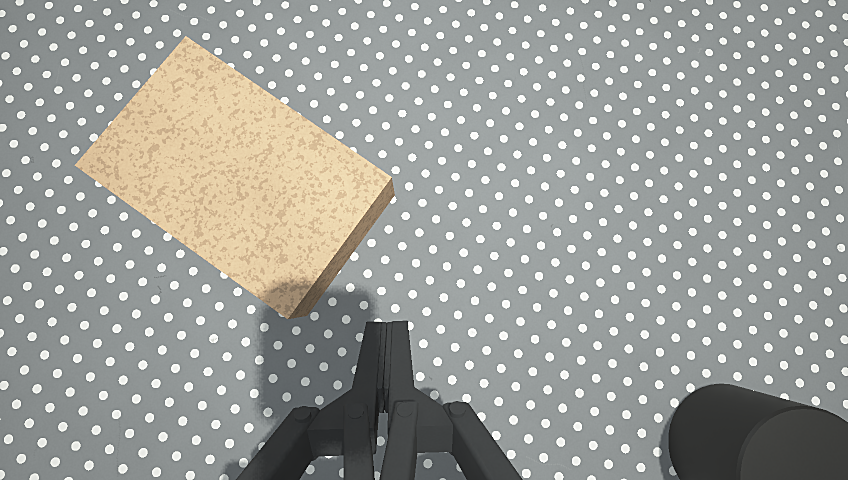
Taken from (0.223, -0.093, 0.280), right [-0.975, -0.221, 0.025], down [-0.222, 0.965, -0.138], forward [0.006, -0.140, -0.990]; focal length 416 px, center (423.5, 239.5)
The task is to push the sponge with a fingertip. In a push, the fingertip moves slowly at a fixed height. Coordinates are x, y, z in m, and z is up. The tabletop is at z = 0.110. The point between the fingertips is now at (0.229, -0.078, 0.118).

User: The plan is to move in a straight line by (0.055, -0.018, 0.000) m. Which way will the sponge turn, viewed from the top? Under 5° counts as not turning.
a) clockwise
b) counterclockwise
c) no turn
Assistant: a

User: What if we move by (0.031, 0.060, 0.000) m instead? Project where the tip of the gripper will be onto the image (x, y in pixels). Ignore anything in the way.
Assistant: (266, 479)

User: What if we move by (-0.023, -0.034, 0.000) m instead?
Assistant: (466, 259)
